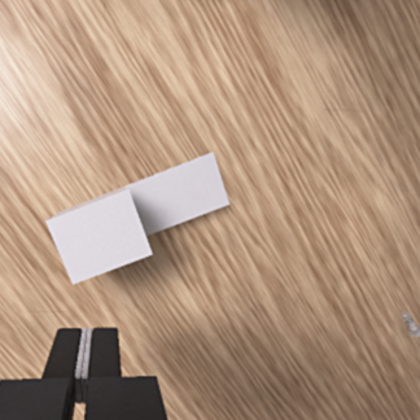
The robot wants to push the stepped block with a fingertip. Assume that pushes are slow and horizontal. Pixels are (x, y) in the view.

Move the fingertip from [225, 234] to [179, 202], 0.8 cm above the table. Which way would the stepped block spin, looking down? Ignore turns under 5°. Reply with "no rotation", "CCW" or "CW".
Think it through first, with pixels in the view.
In the view, it goes mostly left.
The center of mass is at [115, 222].
The push's line passes above the center of mass.
Pushing left, above the center of mass, turns it counterclockwise.
Answer: CCW
